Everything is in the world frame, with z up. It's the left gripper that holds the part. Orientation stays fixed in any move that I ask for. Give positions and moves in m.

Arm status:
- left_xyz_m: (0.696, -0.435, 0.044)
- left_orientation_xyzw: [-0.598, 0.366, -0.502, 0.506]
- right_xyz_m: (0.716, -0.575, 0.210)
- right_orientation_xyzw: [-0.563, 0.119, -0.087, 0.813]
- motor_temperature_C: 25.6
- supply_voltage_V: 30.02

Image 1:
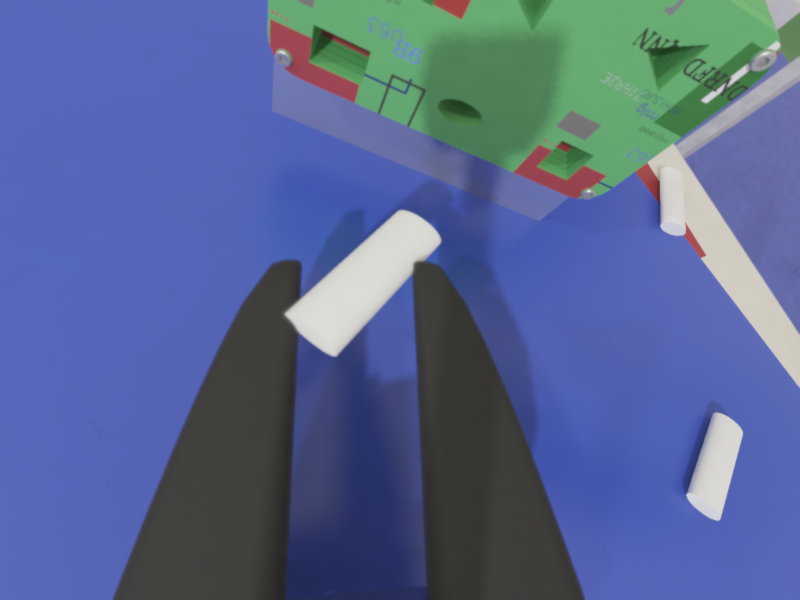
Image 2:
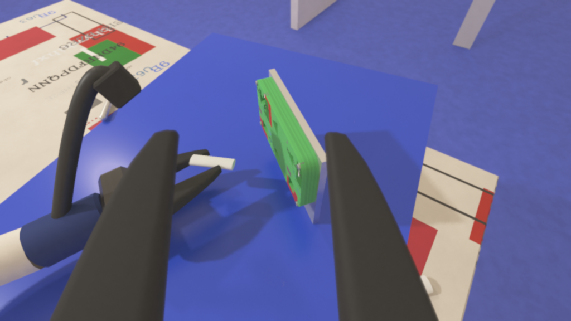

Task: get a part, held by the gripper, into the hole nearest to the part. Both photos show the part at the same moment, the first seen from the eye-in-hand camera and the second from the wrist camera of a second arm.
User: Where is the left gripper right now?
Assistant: (0.696, -0.435, 0.044)

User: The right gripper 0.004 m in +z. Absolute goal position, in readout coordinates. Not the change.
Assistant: (0.716, -0.575, 0.214)
